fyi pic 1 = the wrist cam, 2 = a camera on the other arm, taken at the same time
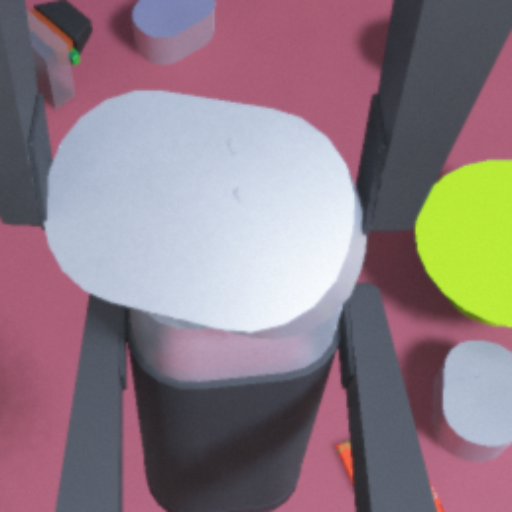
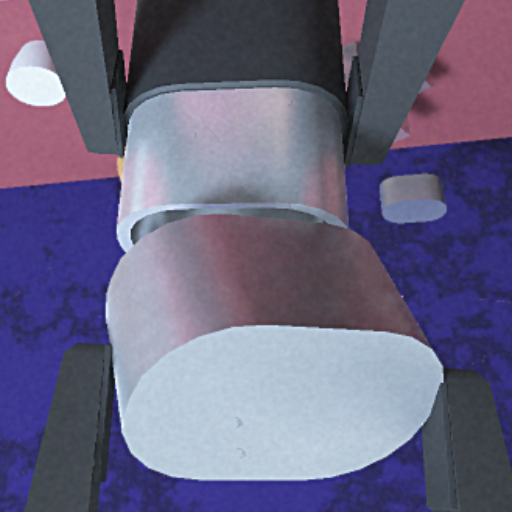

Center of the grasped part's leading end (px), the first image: (223, 230)
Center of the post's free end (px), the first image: (237, 258)
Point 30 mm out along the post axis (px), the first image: (245, 146)
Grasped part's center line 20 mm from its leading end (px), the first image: (191, 206)
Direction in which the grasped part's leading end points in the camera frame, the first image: [0.33, 0.17, 0.93]
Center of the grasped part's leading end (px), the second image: (245, 294)
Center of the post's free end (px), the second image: (231, 241)
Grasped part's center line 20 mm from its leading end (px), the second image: (285, 407)
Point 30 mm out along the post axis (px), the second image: (226, 444)
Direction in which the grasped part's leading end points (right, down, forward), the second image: [-0.15, -0.55, 0.82]
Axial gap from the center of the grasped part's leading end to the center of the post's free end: 9 mm
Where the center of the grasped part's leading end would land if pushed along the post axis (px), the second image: (246, 241)
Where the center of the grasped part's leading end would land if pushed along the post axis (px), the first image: (222, 258)
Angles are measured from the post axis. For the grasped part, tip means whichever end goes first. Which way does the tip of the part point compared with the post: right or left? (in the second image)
Left
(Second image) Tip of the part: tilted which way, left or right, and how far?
15° to the left
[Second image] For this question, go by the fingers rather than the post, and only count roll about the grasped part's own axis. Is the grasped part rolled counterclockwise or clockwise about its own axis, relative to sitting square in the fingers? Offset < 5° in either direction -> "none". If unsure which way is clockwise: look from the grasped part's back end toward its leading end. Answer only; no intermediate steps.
Clockwise
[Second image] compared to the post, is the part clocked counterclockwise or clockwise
clockwise
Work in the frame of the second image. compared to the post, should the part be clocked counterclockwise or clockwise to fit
counterclockwise
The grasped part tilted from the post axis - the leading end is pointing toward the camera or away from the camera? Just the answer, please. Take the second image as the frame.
Away
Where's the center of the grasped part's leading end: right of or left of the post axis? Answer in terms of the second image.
Right
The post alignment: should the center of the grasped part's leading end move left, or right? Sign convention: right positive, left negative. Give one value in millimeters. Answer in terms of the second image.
-2
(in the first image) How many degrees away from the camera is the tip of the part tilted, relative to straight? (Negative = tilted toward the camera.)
22°
